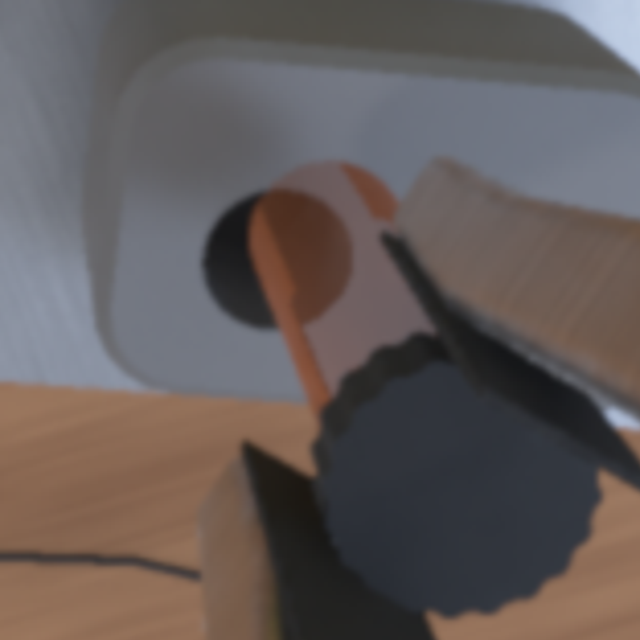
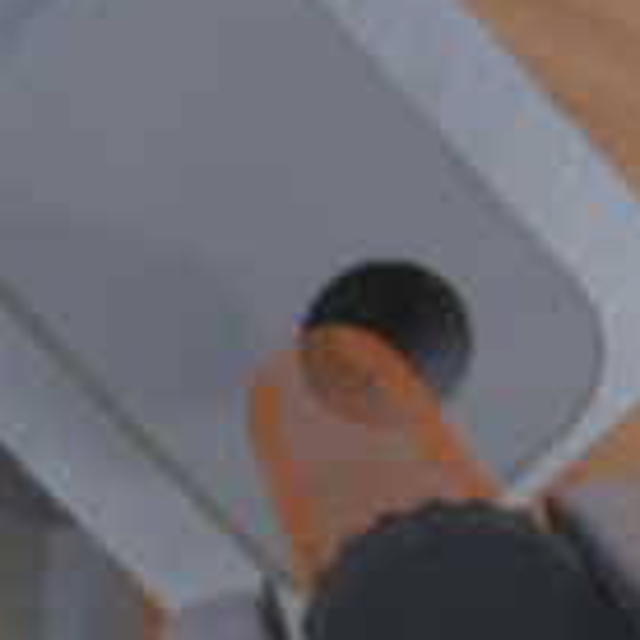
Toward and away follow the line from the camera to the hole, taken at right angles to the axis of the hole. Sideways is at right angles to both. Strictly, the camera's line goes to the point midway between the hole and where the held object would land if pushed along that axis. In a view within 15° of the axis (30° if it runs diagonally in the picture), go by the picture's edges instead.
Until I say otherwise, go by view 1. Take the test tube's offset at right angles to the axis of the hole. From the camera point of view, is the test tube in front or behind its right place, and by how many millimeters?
In front, 5.4 mm

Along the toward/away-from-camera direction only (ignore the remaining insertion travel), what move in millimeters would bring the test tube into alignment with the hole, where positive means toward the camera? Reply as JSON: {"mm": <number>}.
{"mm": -5.4}

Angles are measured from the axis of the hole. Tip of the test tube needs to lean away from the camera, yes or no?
No

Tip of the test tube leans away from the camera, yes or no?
Yes

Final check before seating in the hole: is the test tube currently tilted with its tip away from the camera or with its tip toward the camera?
It is tilted with its tip 4° away from the camera.

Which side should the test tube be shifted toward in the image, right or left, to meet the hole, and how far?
Left, 5.6 mm

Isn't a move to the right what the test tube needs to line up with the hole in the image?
No
